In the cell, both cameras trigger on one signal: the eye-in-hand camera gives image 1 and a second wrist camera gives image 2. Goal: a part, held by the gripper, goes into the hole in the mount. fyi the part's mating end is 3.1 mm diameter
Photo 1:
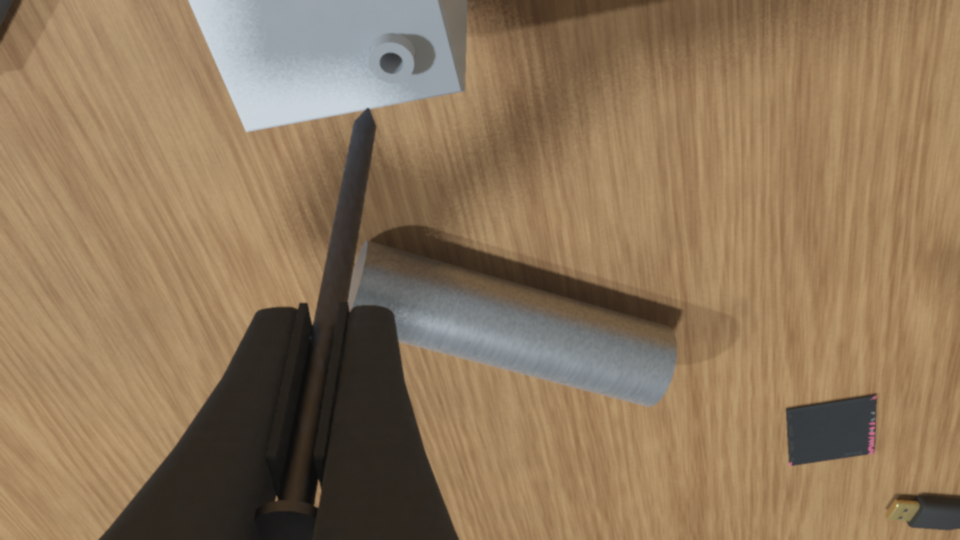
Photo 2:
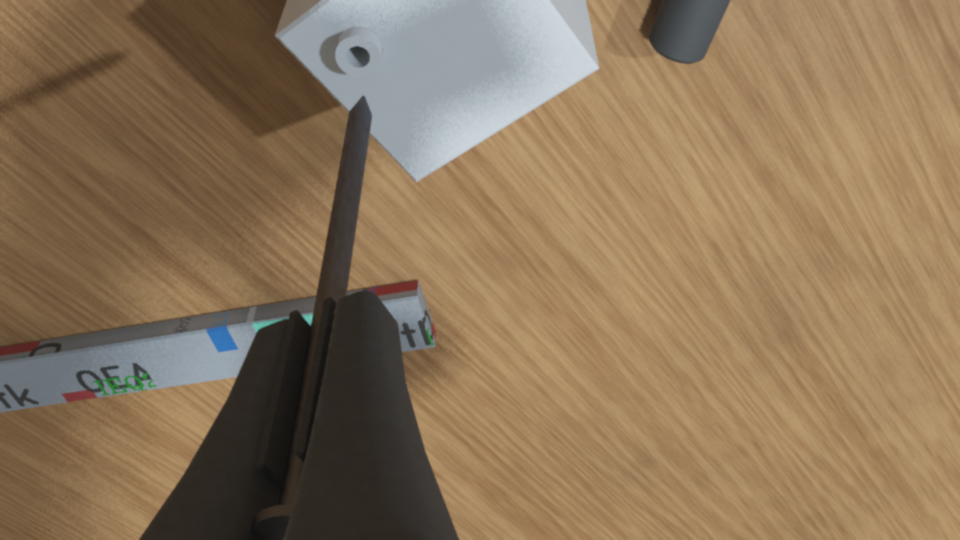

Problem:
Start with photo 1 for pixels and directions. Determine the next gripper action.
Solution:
Move the part 2 mm to the right. Then guide it straight in.
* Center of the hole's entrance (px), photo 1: [391, 63]
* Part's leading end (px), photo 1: [368, 108]
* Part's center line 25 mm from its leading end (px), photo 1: [348, 217]
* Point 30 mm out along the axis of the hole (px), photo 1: [373, 180]
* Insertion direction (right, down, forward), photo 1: [0.00, -0.65, 0.76]
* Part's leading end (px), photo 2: [363, 97]
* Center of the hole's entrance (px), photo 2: [358, 57]
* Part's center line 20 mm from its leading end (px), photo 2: [349, 185]
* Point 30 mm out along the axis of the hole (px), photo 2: [334, 175]
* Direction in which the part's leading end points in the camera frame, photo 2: [-0.01, -0.67, 0.74]
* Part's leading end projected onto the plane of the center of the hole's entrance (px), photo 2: [371, 51]
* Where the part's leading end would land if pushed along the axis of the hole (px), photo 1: [376, 63]
